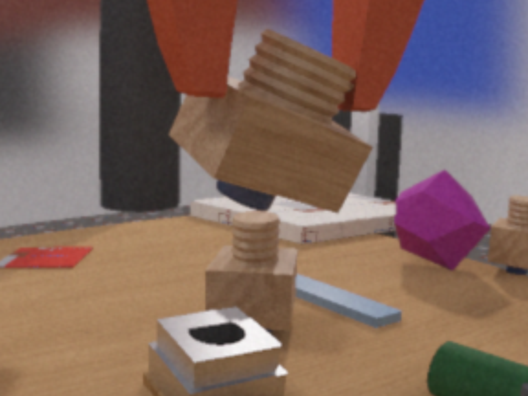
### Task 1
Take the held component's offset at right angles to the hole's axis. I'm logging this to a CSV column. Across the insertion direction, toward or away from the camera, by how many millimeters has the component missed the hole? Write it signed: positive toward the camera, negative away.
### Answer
-6.3
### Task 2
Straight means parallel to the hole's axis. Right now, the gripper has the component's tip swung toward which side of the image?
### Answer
Left
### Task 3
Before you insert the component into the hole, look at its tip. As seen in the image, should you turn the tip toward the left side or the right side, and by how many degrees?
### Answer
The right side, 19 degrees
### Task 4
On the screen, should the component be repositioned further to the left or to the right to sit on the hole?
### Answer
It should be repositioned further to the left.
